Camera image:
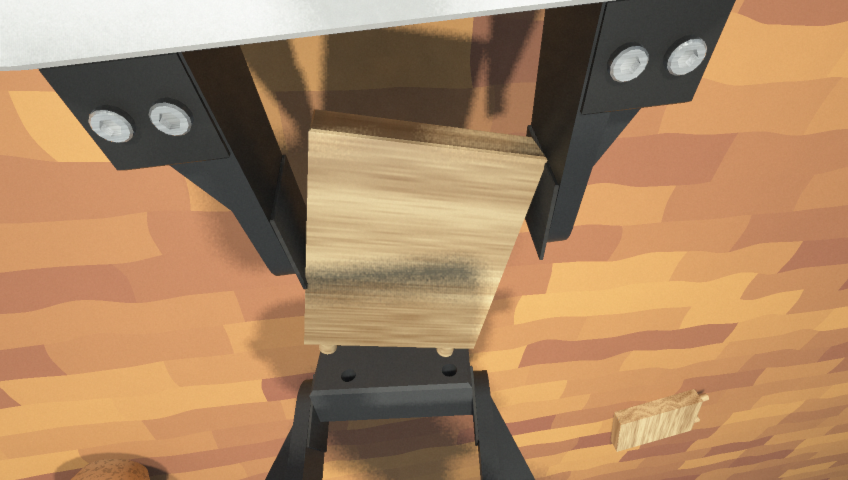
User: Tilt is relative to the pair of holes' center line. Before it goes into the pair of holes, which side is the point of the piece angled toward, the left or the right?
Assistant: It's angled toward the left.
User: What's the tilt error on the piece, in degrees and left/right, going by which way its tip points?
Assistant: 15° left
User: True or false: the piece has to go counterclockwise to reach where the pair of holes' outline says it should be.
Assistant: False.
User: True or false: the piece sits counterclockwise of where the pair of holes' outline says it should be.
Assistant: True.
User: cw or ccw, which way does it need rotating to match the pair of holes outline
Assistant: cw
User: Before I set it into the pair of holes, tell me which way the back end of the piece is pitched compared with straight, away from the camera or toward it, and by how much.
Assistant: Toward the camera by 4°
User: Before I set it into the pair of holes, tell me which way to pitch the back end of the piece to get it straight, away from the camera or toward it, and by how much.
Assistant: Away from the camera by 4°
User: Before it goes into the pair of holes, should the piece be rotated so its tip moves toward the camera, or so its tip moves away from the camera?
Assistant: It should be rotated so its tip moves toward the camera.
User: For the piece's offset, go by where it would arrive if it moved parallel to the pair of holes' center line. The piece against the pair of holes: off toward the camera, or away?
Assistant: toward the camera
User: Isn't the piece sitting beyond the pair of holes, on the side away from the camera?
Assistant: No
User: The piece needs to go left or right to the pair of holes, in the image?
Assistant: Right
